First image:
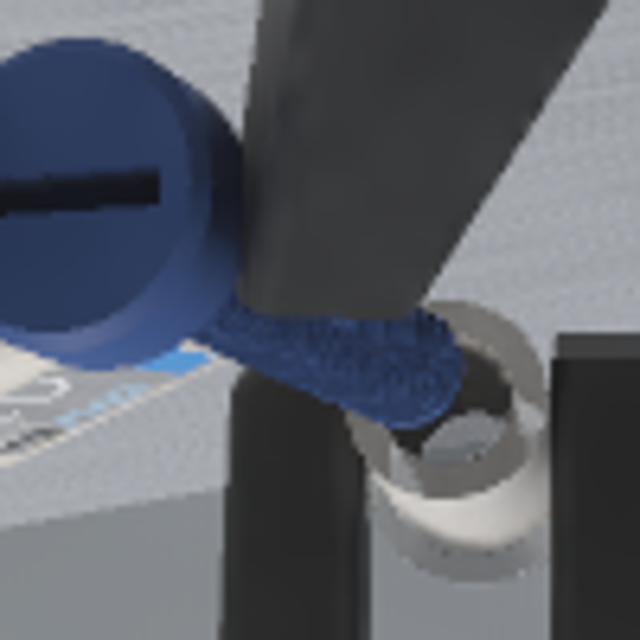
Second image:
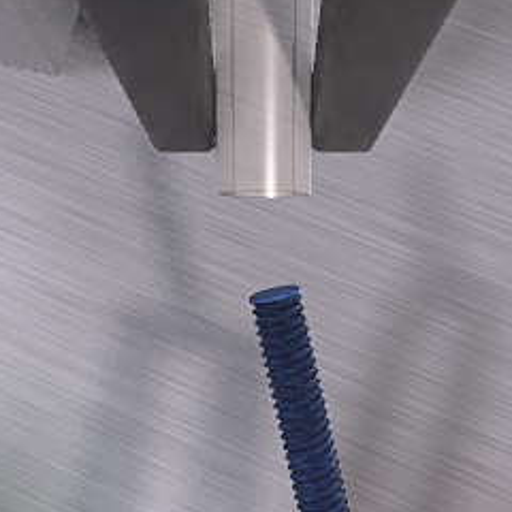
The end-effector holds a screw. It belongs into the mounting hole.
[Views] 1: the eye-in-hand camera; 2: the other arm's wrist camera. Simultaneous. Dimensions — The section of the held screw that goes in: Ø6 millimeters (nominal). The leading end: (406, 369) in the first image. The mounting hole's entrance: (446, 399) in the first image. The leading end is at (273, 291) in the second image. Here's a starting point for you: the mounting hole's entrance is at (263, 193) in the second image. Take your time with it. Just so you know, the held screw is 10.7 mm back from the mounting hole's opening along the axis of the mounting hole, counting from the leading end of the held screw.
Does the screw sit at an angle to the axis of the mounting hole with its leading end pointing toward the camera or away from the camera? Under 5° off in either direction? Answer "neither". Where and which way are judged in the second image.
neither

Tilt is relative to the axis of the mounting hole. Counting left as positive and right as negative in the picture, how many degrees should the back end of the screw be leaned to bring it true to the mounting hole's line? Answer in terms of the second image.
13°

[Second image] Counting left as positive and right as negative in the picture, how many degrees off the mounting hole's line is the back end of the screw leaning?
-13°

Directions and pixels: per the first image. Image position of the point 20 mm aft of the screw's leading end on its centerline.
(265, 297)

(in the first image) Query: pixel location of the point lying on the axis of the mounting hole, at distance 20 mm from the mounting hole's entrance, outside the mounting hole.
(416, 328)

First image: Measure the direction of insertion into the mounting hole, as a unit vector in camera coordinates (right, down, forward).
[0.19, 0.06, 0.98]

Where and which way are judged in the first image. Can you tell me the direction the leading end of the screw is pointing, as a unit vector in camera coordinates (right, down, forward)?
[0.41, 0.05, 0.91]

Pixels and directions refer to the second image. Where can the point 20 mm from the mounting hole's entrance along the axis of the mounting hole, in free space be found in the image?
(263, 371)

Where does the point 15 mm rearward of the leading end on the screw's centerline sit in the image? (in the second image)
(302, 418)

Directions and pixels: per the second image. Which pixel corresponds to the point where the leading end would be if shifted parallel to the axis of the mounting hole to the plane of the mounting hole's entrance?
(274, 194)

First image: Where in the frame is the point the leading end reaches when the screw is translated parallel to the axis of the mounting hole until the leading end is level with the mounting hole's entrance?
(423, 405)
